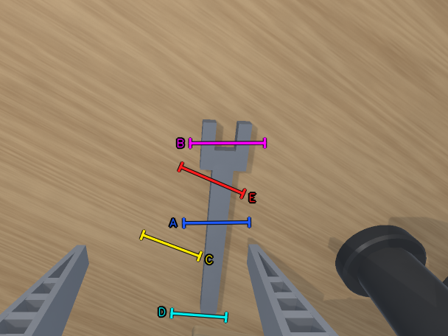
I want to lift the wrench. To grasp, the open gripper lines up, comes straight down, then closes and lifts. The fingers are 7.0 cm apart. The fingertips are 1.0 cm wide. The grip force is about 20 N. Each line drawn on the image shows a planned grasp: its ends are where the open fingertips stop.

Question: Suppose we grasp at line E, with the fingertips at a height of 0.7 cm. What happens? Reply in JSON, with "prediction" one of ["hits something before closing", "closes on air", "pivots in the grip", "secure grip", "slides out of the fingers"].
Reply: {"prediction": "pivots in the grip"}
